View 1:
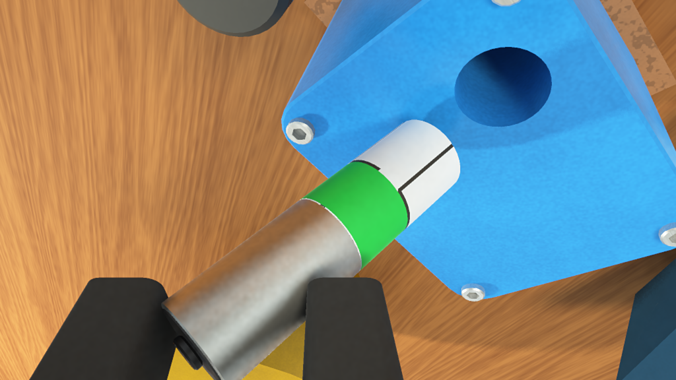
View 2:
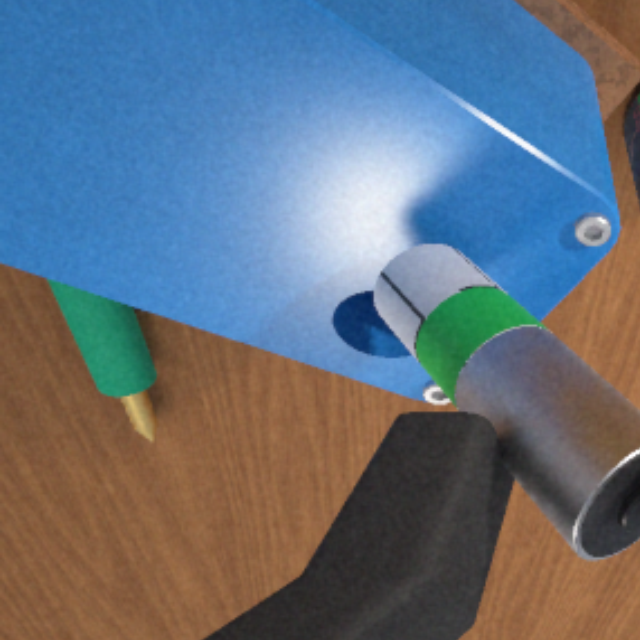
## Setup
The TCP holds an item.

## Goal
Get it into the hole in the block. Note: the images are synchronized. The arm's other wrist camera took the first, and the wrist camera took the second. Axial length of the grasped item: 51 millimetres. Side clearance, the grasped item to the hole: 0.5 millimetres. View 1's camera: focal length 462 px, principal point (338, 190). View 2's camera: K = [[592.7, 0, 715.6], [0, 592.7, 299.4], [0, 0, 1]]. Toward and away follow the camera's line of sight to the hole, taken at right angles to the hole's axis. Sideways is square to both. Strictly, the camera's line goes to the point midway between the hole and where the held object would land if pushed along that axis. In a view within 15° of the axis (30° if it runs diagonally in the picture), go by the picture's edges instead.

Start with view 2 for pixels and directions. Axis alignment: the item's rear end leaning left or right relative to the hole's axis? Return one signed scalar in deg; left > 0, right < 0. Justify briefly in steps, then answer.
Tip at (425, 287)
30 mm back along its center line: (531, 396)
If it were straight, that would be at (389, 460)
The difference has a component of 122.9 px right
At about 9.24 px/mm, that's 122.9 / 9.24 = 13.3 mm
Its rear end leans asin(13.3 / 30) = 26° that way, so its tip points left
So: -26
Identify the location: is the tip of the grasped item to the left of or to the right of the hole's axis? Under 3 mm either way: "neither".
Right
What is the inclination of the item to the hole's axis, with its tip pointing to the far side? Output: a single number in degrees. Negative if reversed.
18
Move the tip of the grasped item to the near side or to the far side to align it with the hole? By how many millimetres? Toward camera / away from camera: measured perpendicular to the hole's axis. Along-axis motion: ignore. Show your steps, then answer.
View 2: tip at (425, 287), hole at (386, 325)
View 1: tip at (427, 154), hole at (501, 89)
Let g be the gap along the axis, d the offset away from view 2's camera, and s the offset to the right in view 2
s ≈ 4.0 mm
In view 2 it looks -6.6 mm out along the axis: 0.71 g + 0.71 d - 0.02 s = -6.6
In view 1 it looks 9.9 mm out along the axis: 0.53 g - 0.62 d - 0.58 s = 9.9
Solving: g = 5.7 mm, d = -14.9 mm
So: Far side, 14.9 mm
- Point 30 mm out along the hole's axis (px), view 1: (507, 221)
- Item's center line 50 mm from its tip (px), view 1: (192, 349)
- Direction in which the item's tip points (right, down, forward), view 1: [0.70, -0.54, 0.47]
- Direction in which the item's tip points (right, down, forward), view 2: [-0.70, -0.45, 0.56]
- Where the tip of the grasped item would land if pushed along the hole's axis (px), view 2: (430, 263)
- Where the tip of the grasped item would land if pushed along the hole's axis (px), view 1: (429, 134)
